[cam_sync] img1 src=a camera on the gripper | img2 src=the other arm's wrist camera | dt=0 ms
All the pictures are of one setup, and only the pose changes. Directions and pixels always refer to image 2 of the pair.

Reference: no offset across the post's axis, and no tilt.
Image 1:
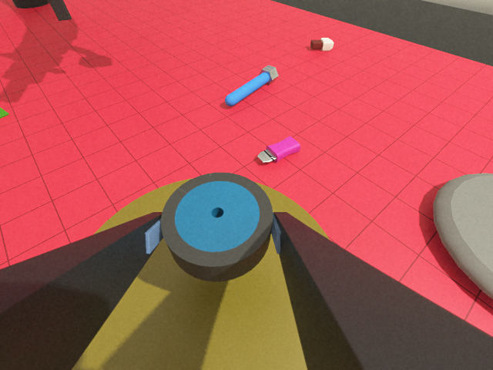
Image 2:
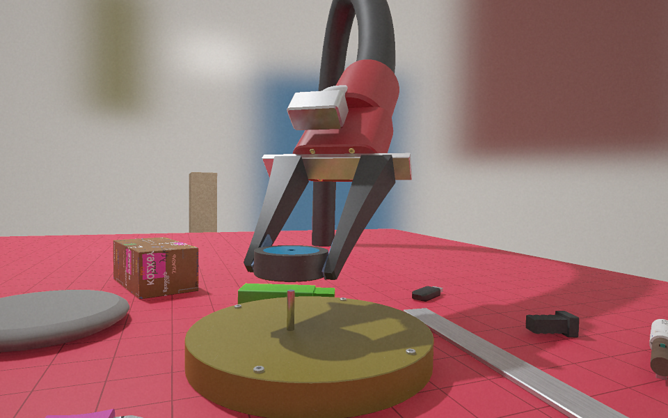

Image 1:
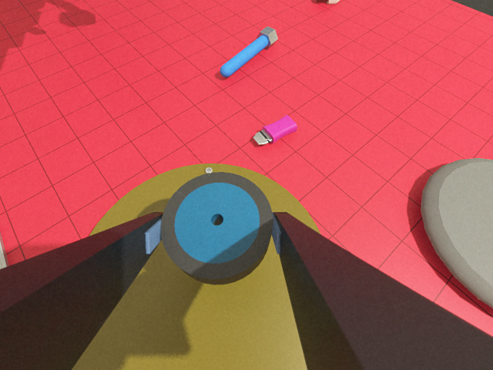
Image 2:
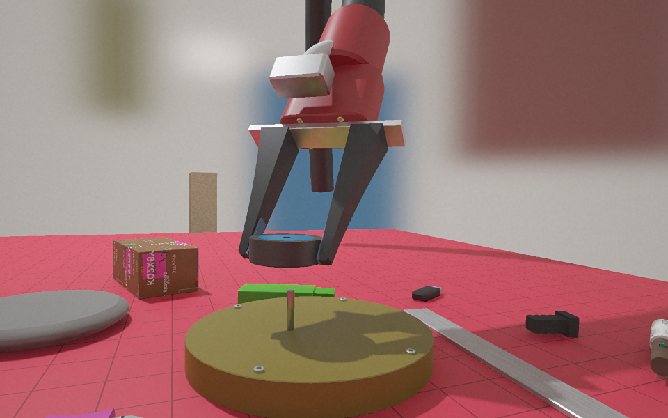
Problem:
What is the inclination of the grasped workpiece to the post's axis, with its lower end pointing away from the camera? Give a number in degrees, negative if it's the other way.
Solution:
0
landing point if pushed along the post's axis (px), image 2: (285, 289)

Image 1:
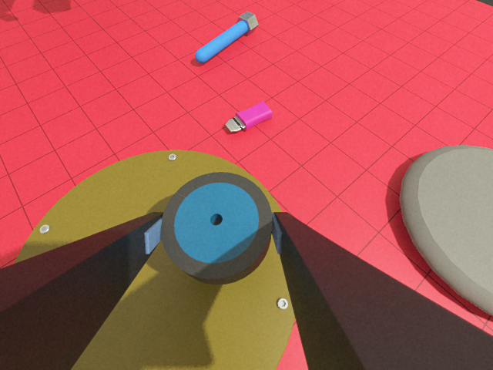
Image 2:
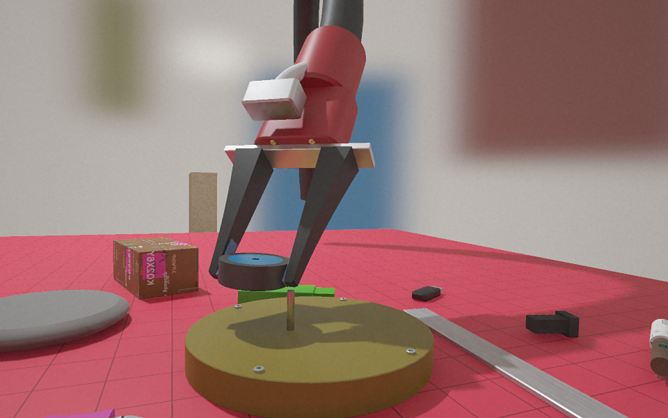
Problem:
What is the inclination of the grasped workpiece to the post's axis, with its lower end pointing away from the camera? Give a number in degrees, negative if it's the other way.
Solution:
+1
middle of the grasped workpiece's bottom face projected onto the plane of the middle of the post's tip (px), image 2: (254, 286)

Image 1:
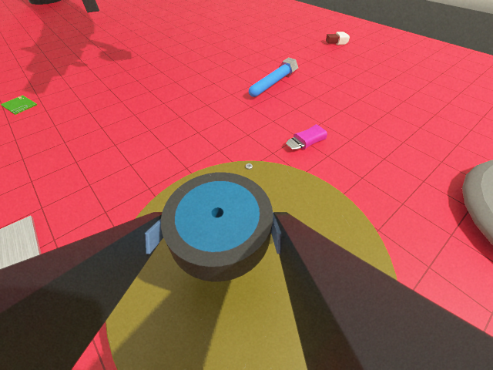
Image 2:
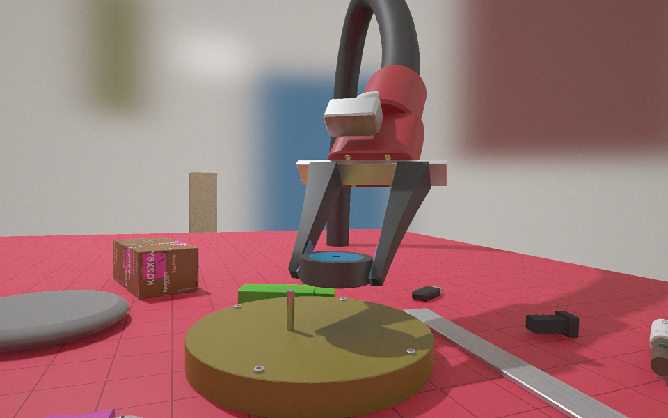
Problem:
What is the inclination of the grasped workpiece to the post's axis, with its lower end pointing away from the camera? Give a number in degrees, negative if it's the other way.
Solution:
0
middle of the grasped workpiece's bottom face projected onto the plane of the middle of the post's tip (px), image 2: (335, 290)

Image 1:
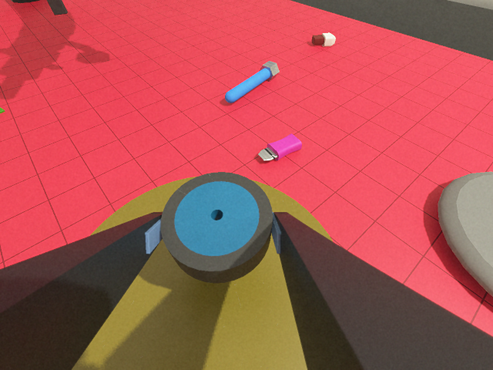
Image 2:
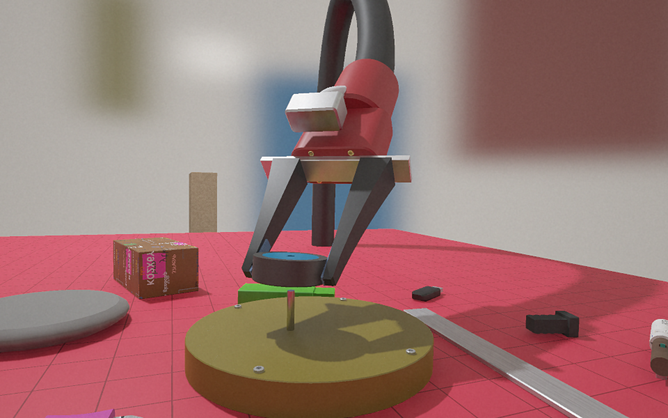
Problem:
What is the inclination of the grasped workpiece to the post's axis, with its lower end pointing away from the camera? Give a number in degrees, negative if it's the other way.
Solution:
-2
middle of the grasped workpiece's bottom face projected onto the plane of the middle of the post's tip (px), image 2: (289, 291)
